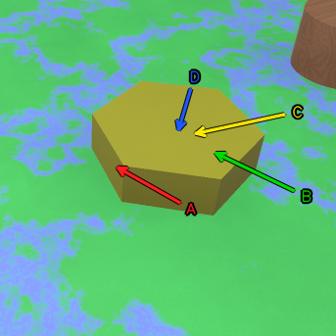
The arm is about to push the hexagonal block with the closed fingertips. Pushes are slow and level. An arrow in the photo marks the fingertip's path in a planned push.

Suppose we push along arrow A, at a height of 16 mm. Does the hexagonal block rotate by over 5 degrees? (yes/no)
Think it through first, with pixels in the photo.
The push goes from (179, 202) to (118, 167).
In the photo, it goes mostly left.
The center of mass is at (173, 141). Projected to the push's height, it's at (174, 133).
The push's line passes below the center of mass.
Pushing left, below the center of mass, turns it clockwise.
Answer: yes
